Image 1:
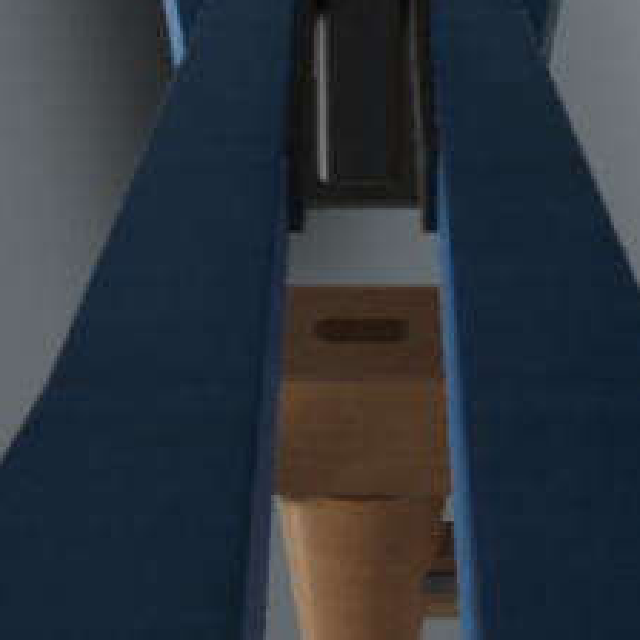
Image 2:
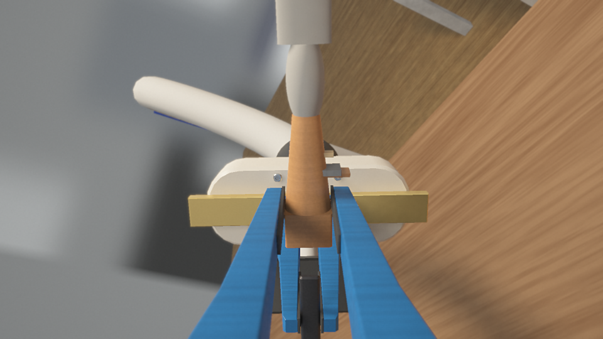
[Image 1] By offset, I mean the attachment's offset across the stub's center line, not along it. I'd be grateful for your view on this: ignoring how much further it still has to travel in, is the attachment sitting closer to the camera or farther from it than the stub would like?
closer
